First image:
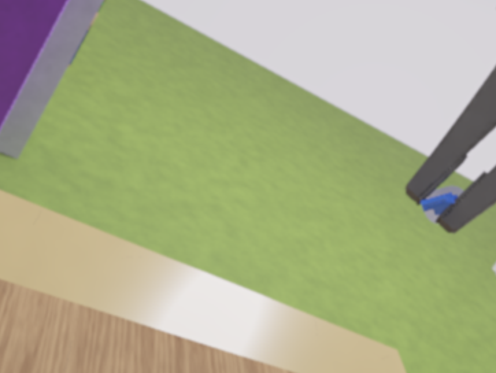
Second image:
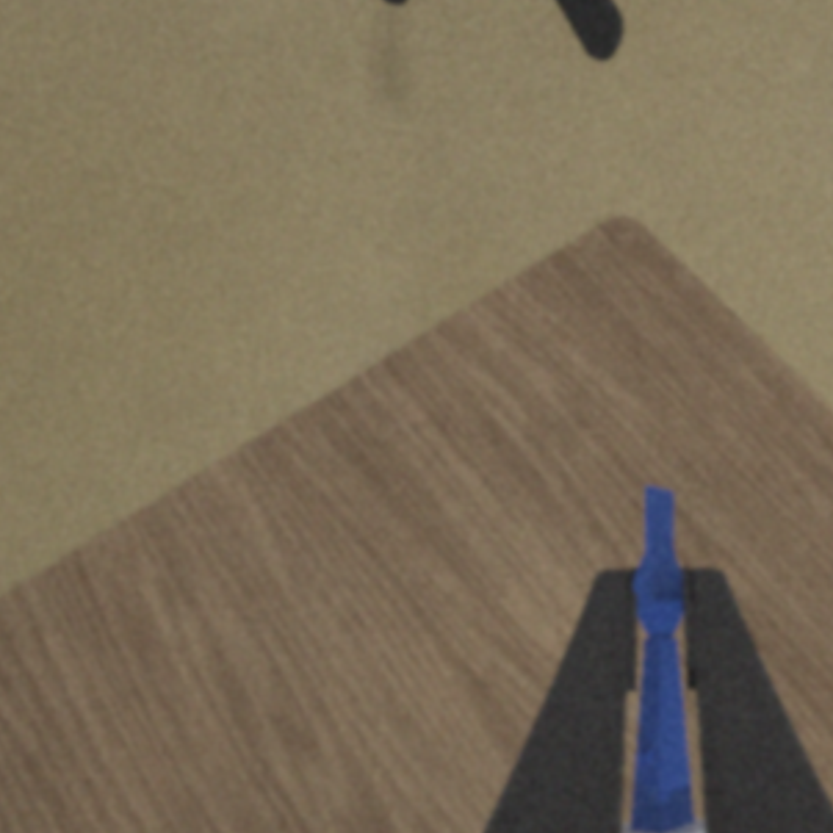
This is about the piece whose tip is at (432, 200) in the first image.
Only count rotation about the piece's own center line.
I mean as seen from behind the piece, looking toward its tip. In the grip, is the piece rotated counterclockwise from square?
Yes
